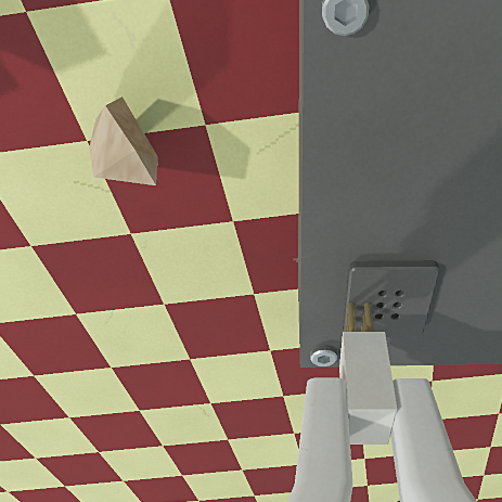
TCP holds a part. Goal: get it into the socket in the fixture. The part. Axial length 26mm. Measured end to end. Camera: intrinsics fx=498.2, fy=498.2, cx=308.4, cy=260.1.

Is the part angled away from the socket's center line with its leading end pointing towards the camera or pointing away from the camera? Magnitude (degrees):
0 degrees

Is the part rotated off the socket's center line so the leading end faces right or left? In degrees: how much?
right, 1 degree

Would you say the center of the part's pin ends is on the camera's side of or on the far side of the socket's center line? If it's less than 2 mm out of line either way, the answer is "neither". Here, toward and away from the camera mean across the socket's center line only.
neither

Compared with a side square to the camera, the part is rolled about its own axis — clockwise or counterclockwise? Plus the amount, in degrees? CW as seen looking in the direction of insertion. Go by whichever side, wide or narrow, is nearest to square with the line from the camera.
clockwise, 9 degrees
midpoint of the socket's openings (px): [389, 305]
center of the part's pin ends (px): [357, 316]
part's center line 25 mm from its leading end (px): [369, 424]
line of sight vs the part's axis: 49 degrees
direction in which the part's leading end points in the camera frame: [-0.01, -0.67, 0.75]
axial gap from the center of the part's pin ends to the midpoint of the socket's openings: 0.2 mm
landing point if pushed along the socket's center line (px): [357, 315]
